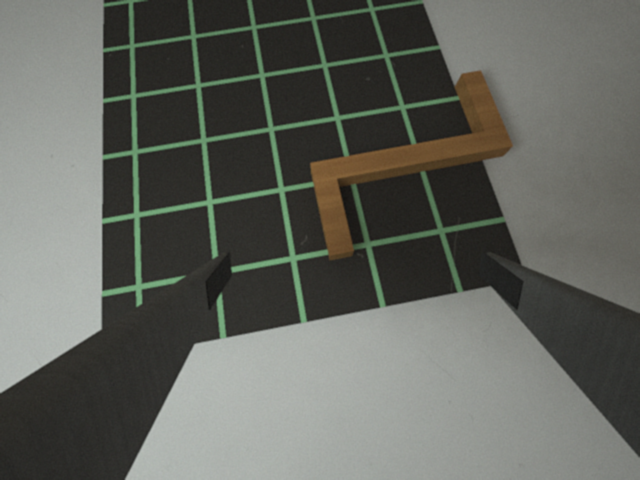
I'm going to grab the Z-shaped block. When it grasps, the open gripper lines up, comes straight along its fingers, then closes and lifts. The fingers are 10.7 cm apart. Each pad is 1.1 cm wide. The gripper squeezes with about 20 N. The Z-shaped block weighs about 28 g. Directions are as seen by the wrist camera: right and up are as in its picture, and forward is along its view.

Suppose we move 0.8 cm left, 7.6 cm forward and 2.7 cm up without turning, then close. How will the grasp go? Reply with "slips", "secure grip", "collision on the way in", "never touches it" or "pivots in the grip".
secure grip

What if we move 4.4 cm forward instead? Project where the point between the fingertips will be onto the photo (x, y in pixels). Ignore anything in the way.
(346, 257)

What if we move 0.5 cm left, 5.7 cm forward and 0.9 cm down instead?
(336, 272)

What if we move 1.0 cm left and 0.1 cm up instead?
(331, 260)

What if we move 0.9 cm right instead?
(377, 263)

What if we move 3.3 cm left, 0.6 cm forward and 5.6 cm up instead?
(279, 138)

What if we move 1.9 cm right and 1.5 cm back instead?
(409, 266)

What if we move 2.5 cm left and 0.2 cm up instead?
(297, 260)
